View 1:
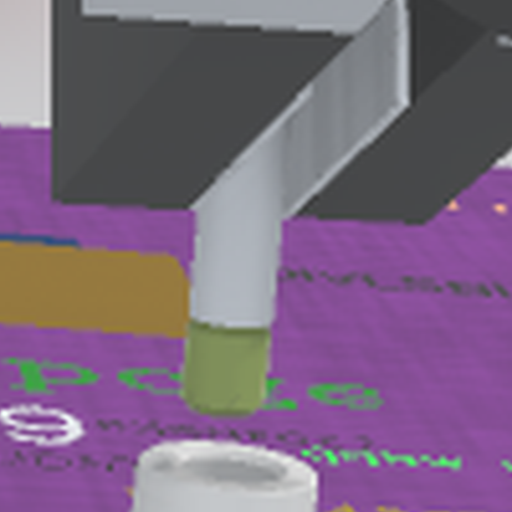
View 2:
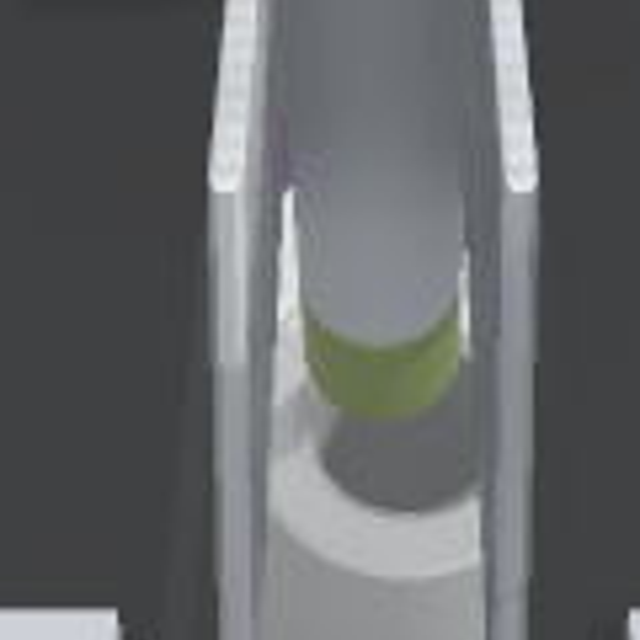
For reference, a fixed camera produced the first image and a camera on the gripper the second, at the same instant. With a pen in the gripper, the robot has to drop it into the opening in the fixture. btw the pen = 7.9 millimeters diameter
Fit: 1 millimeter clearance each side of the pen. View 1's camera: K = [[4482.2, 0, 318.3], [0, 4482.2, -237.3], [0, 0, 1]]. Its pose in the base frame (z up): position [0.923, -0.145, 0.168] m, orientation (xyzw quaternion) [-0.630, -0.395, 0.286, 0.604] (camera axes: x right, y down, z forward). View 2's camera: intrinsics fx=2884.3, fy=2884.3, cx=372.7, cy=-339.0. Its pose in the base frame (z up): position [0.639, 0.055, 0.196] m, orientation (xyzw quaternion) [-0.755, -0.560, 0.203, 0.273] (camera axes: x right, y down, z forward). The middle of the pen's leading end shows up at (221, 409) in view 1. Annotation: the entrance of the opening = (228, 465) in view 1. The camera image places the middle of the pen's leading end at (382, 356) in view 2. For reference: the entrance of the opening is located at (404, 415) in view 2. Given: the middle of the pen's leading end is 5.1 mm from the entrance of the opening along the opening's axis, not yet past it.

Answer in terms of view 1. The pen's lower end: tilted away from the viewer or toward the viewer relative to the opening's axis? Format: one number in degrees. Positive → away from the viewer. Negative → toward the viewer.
0
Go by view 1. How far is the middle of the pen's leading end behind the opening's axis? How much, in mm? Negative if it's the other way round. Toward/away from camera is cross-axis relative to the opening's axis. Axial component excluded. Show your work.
View 1: lower end at (221, 409), opening at (228, 465)
View 2: lower end at (382, 356), opening at (404, 415)
Let g be the gap along the axis, d the offset away from view 1's camera, and s the offset to the right in view 1
s ≈ -1.3 mm
In view 1 it looks 5.0 mm out along the axis: 0.97 g + 0.26 d = 5.0
In view 2 it looks 2.8 mm out along the axis: 0.43 g + 0.88 d - 0.22 s = 2.8
Solving: g = 5.1 mm, d = 0.4 mm
Final answer: 0.4
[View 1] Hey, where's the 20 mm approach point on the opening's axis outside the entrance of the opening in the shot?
(253, 256)
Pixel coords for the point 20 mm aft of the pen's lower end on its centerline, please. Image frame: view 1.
(242, 200)
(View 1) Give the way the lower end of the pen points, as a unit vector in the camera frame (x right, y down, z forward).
[-0.10, 0.99, 0.10]
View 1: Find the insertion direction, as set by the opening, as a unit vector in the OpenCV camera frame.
[-0.12, 0.99, 0.11]
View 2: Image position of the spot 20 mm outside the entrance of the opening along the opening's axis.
(408, 225)
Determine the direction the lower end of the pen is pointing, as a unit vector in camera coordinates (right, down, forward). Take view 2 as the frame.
[0.02, 0.65, 0.76]
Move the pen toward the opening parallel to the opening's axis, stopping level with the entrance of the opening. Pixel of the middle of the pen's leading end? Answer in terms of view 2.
(382, 401)
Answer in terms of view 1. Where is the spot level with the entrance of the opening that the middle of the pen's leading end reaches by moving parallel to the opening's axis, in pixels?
(214, 462)
